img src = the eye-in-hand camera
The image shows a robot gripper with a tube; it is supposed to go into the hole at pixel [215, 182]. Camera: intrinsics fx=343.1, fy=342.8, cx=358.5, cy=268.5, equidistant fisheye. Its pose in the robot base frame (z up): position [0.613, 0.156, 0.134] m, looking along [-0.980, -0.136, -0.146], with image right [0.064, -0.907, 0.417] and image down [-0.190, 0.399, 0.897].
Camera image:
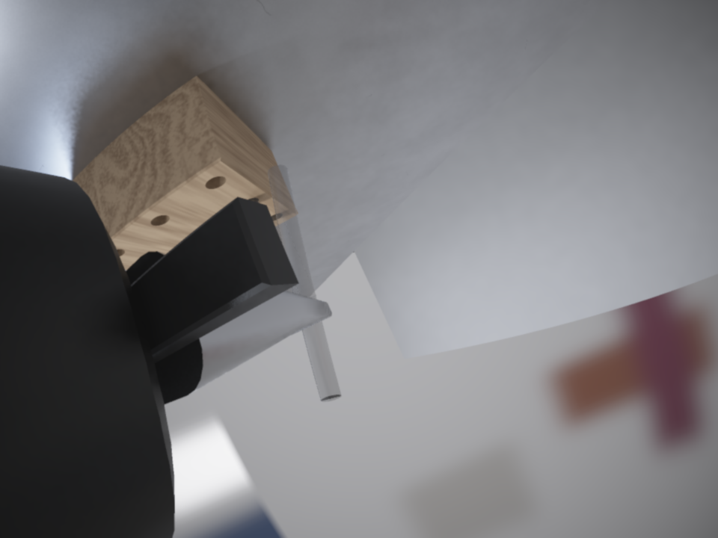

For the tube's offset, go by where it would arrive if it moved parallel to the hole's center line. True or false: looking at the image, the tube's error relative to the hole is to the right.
True
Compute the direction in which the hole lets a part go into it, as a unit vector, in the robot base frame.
[0.00, 0.00, -1.00]
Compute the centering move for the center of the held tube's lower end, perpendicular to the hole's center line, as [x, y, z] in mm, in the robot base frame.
[1.0, 27.6, 0.0]
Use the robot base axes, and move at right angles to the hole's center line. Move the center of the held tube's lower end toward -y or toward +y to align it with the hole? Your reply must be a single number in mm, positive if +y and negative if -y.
+27.6
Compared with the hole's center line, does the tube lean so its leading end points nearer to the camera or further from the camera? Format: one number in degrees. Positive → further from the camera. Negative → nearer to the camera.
-5
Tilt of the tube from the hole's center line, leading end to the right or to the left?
right
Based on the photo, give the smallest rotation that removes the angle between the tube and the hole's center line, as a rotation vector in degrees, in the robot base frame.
[10, 4, 0]
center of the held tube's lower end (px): (277, 169)
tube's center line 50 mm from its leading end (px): (301, 280)
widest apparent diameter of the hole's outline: 22 px
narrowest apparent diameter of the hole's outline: 11 px
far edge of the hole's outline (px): (218, 187)
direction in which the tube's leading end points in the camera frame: [-0.24, -0.97, 0.09]
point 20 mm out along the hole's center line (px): (228, 221)
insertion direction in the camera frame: [-0.42, -0.90, 0.15]
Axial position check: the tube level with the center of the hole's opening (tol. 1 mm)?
no
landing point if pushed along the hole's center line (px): (273, 159)
